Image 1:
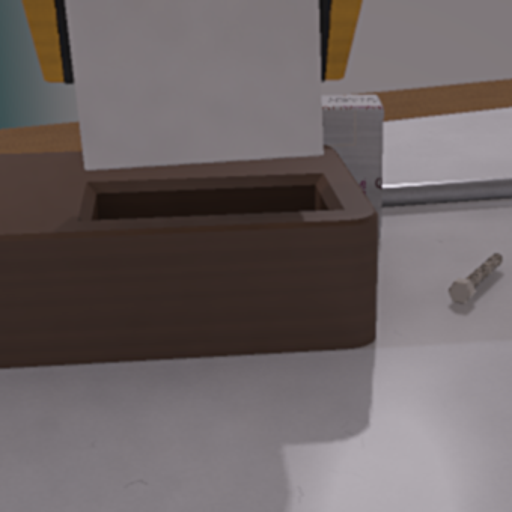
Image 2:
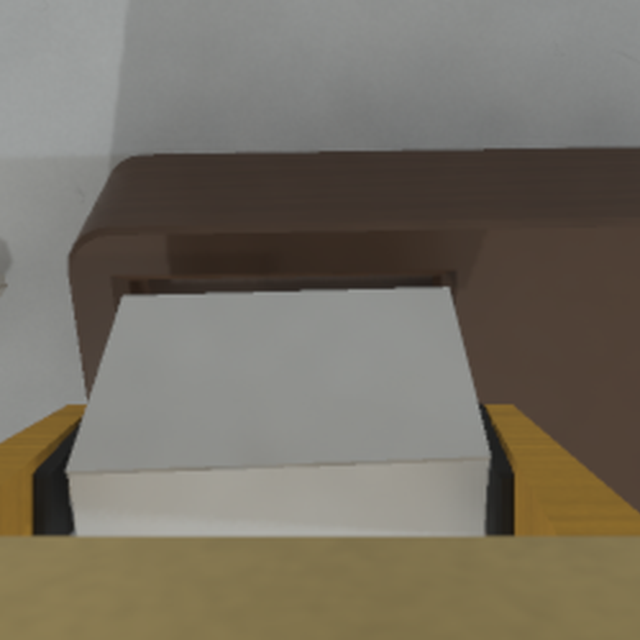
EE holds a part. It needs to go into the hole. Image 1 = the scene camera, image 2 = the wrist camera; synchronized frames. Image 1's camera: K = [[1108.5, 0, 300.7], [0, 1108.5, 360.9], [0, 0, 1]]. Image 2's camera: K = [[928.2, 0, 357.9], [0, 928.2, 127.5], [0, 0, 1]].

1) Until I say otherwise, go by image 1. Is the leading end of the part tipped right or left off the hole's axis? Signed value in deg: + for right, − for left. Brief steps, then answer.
Leading end at (203, 150)
20 mm back along its center line: (195, 41)
If it were straight, that would be at (198, 41)
The difference has a component of 3.3 px left
At about 5.49 px/mm, that's 3.3 / 5.49 = 0.6 mm
Its tail end leans asin(0.6 / 20) = 2° that way, so its leading end points right
Answer: 2
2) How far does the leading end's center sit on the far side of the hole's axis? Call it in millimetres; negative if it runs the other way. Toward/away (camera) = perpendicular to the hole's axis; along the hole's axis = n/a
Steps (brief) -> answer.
Image 1: leading end at (203, 150), hole at (209, 195)
Image 2: leading end at (289, 359), hole at (288, 357)
Let g be the gap along the axis, d the offset away from image 1's camera, and s the offset to the right in image 1
s ≈ -0.8 mm
In image 1 it looks 8.5 mm out along the axis: 0.97 g + 0.26 d = 8.5
In image 2 it looks 0.3 mm out along the axis: 0.6 g + 0.8 d + 0.06 s = 0.3
Solving: g = 10.8 mm, d = -7.7 mm
Answer: -7.7
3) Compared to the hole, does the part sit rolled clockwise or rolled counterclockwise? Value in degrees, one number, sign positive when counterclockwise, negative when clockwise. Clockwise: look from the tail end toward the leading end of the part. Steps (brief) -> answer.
Across its leading end, its midline runs from (89, 157) to (315, 143)
Matched to the hole, that would run from (88, 157) to (315, 142)
So it's rolled about 0°
Answer: 0
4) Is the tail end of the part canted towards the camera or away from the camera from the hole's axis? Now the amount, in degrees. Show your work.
If it were straight, the part would be seen about 77° from end-on
It's seen about 78° from end-on
Its tail end leans 78 - 77 = 1° away from the camera, so its leading end points towards the camera
Answer: Away, 1 degree
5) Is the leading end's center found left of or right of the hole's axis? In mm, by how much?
Left, 0.8 mm
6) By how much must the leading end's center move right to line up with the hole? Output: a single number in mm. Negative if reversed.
0.8
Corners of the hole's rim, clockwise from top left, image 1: (95, 183), (315, 175), (333, 207), (88, 217)
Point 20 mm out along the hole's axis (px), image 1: (205, 94)
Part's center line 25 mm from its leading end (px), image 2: (285, 498)
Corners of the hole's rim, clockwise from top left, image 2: (125, 287), (443, 281), (438, 421), (143, 427)
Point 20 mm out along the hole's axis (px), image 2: (280, 450)
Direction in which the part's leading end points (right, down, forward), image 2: [-0.05, -0.40, 0.92]
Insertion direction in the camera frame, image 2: [-0.02, -0.39, 0.92]
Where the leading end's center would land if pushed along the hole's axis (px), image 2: (293, 314)
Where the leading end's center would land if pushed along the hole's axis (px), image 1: (205, 205)
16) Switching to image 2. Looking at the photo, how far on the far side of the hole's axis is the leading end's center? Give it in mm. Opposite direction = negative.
-7.7
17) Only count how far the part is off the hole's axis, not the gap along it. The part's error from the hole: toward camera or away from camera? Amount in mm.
Toward camera, 7.7 mm.
